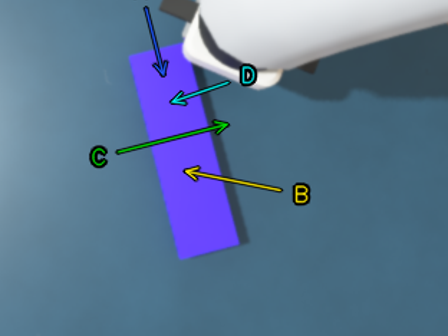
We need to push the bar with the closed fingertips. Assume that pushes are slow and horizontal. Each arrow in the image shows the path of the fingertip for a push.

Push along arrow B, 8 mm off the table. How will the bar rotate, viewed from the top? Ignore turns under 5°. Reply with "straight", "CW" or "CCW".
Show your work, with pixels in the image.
The push goes from (280, 190) to (185, 171).
In the image, it goes mostly left.
The center of mass is at (182, 148).
The push's line passes below the center of mass.
Pushing left, below the center of mass, turns it clockwise.
Answer: CW
